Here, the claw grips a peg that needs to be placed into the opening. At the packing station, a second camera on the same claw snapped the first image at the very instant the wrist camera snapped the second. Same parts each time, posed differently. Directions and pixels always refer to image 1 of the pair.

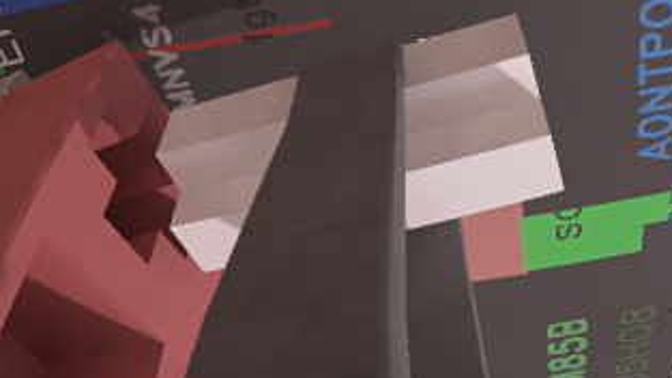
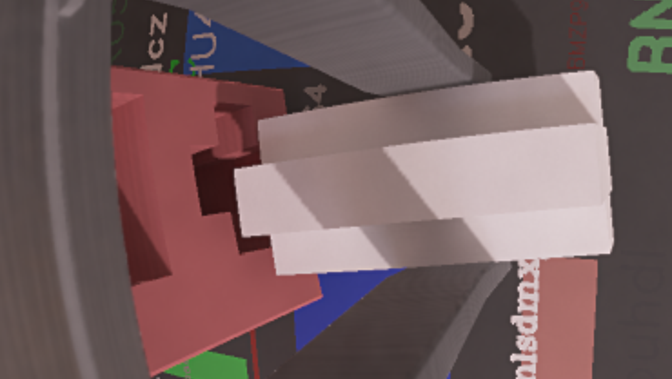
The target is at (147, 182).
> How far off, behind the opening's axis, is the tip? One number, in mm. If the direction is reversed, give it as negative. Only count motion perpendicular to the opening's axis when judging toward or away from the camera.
4.2
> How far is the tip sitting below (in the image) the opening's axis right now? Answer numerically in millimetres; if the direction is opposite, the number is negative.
6.8

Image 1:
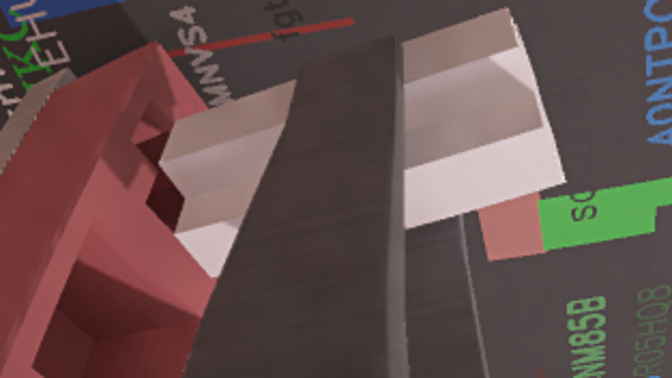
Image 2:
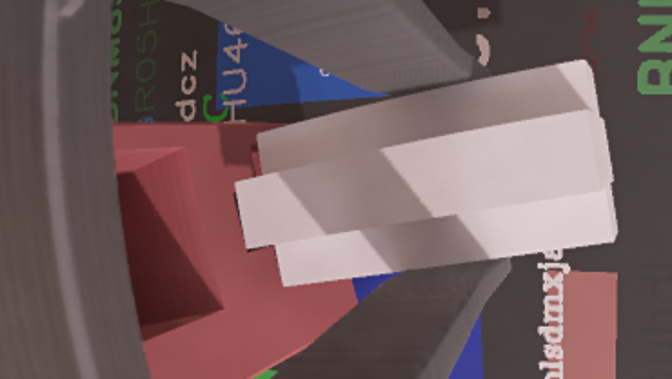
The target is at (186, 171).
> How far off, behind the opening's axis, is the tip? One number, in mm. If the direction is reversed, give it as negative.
-12.7
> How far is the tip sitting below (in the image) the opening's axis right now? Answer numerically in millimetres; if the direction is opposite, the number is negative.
9.0

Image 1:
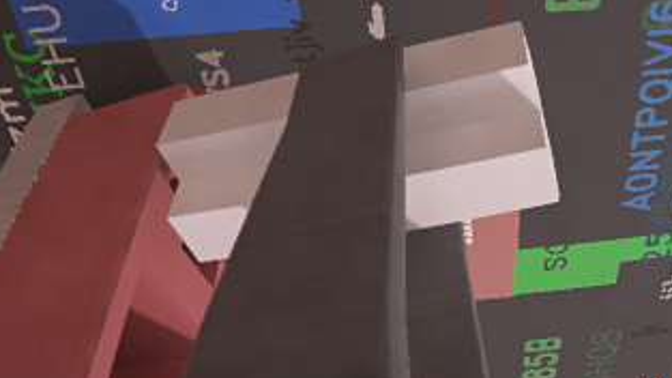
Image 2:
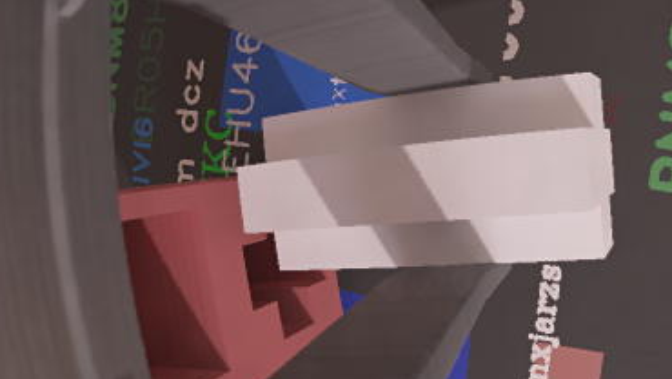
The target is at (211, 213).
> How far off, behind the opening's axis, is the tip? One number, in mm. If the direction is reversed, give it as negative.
-23.8
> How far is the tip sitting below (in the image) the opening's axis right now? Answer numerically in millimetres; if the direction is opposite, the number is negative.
-9.4

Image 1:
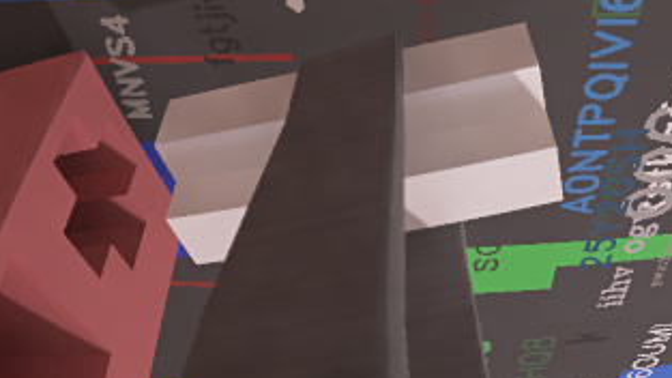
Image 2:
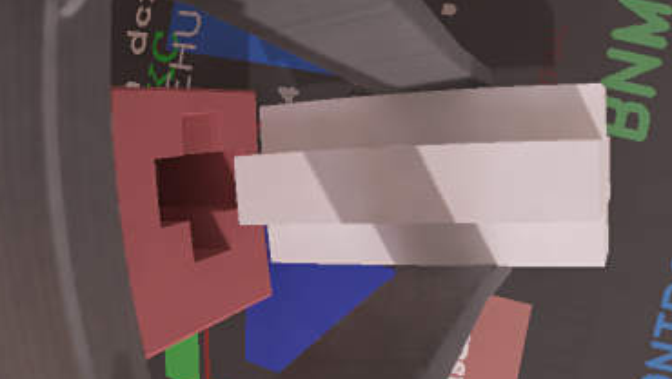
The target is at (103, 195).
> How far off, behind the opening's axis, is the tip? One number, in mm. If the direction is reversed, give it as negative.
-0.2
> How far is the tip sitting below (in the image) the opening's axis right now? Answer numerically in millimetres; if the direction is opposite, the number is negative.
0.4

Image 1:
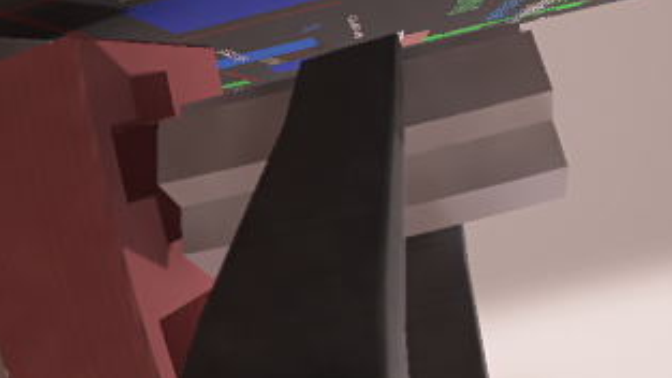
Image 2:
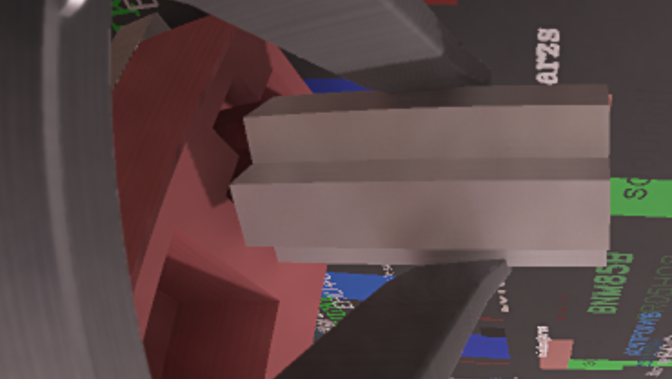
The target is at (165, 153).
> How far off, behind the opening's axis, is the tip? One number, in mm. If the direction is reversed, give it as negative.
1.8
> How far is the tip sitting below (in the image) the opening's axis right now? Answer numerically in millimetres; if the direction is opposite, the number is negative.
10.5
